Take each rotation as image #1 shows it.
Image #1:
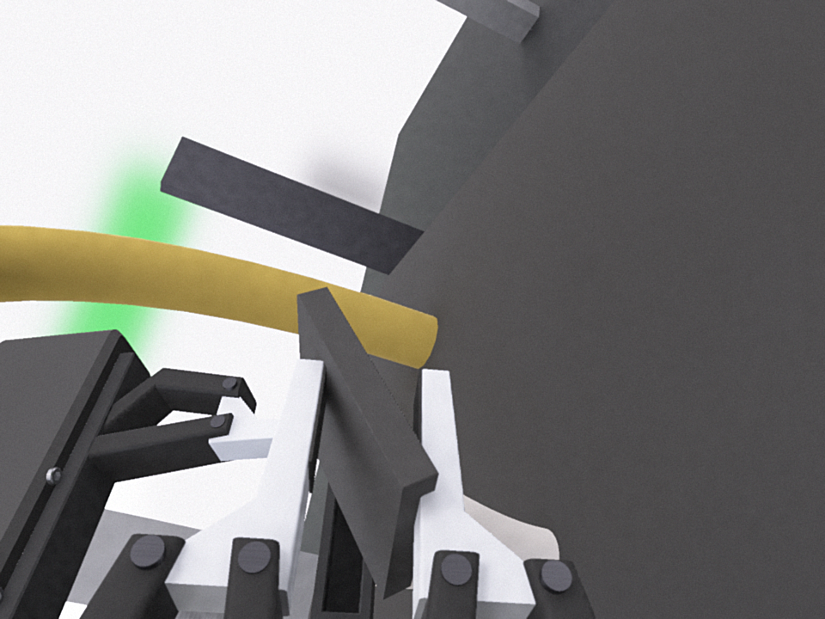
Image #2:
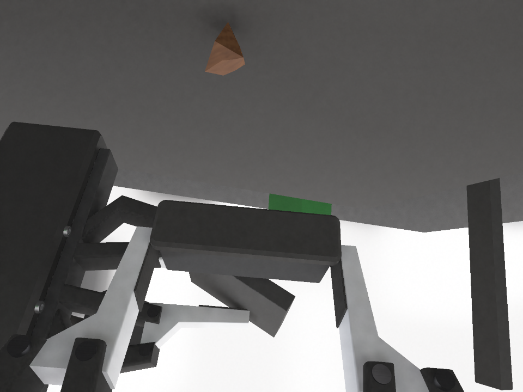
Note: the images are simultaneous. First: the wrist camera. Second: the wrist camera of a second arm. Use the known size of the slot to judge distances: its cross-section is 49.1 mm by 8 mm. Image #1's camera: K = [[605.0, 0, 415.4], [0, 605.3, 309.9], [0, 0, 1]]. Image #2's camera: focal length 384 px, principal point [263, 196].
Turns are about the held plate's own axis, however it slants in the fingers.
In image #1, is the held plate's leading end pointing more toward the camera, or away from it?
Away
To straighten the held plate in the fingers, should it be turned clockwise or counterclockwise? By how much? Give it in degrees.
Clockwise, 29°
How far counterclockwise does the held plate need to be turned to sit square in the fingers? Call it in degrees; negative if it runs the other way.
-29
